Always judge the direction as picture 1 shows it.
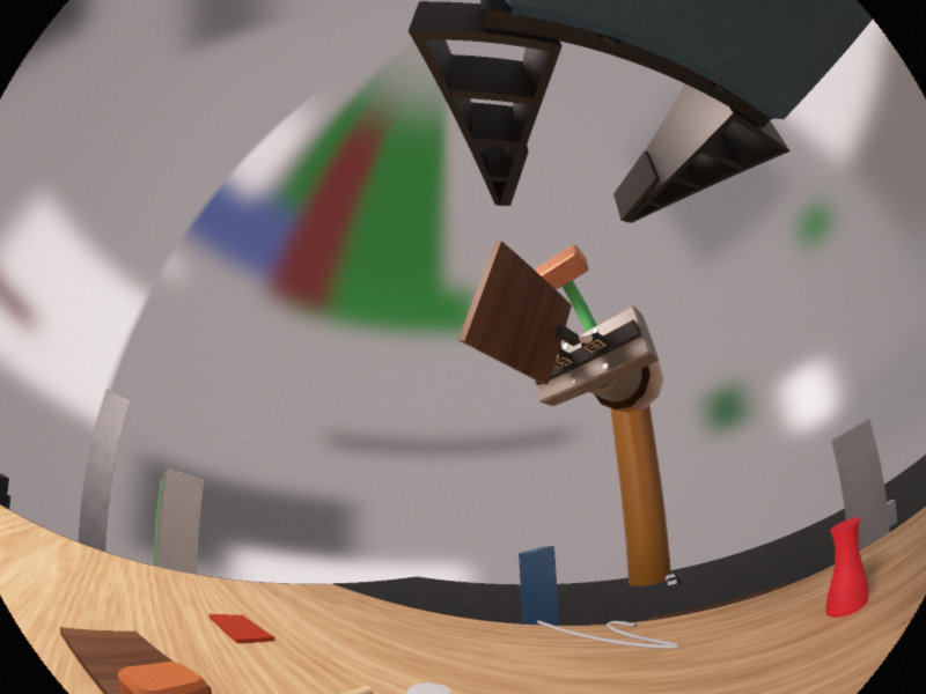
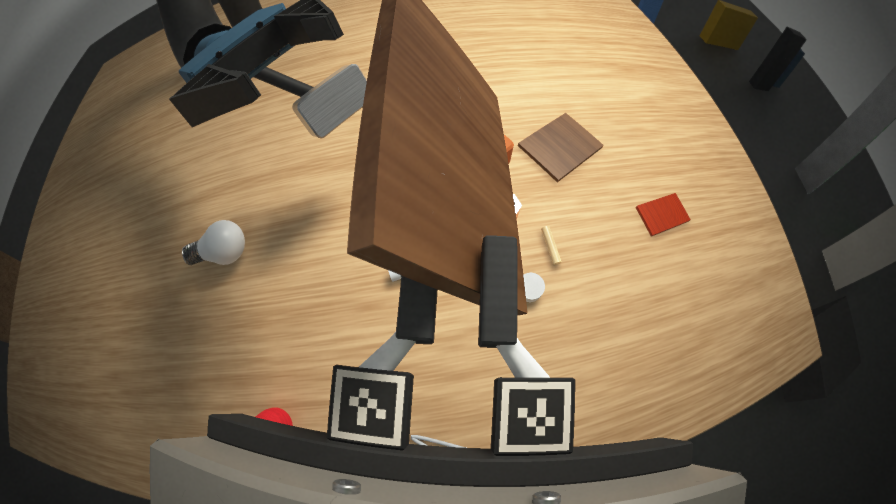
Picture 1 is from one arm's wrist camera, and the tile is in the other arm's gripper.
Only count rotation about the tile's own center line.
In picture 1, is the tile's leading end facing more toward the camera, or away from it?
Toward

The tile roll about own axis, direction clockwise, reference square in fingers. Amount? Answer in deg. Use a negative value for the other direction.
31
